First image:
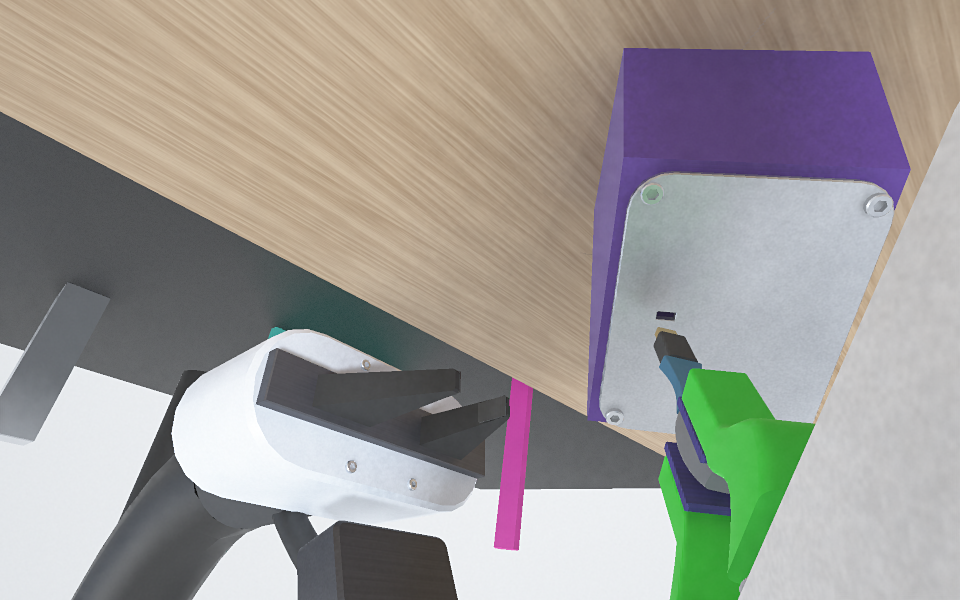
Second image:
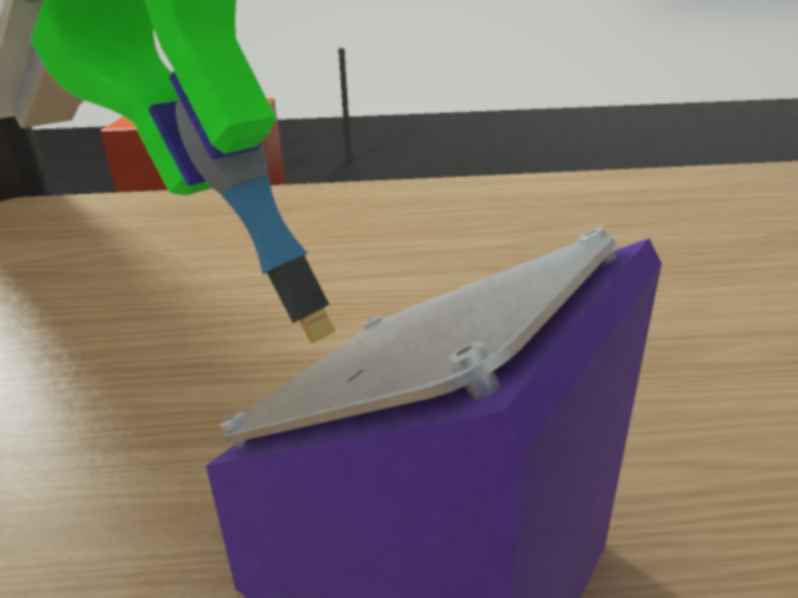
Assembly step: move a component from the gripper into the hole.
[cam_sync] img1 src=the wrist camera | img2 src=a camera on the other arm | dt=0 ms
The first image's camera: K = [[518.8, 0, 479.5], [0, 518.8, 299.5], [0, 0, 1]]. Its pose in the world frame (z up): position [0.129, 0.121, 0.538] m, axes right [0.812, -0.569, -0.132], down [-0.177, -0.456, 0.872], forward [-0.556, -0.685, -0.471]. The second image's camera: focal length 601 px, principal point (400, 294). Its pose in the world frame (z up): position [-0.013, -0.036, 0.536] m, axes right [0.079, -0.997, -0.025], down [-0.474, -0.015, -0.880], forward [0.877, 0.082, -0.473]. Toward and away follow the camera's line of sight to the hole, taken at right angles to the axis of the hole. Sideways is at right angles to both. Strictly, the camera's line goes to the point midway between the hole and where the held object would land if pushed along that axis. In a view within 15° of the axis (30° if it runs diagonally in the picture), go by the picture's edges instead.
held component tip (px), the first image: (664, 332)
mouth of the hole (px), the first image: (666, 316)
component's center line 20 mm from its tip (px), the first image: (683, 373)
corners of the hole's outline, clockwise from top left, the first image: (657, 311), (676, 313), (674, 320), (655, 319)
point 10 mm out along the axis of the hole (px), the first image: (671, 333)
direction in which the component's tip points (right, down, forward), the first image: [0.09, -0.44, 0.89]
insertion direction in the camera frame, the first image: [0.15, -0.46, 0.88]
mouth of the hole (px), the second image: (355, 375)
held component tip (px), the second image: (323, 337)
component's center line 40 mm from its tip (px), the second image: (232, 161)
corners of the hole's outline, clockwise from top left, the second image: (343, 382), (359, 370), (366, 367), (350, 380)
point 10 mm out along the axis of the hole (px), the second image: (331, 333)
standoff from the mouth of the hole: 10.2 mm
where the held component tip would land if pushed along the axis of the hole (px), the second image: (347, 380)
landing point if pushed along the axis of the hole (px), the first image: (659, 314)

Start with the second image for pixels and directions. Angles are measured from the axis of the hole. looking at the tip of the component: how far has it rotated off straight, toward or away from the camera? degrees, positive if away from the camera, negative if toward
-3°

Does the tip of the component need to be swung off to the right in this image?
Yes.

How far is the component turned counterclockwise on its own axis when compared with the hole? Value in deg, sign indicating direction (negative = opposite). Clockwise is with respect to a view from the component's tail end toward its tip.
-11

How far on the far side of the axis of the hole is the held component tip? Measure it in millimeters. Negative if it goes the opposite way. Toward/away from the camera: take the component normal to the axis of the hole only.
-0.9

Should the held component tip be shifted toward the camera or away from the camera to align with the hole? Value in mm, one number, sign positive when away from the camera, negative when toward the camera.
0.9

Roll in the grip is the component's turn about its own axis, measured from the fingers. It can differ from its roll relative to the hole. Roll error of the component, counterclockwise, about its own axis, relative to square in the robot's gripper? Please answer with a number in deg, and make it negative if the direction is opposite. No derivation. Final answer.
-9
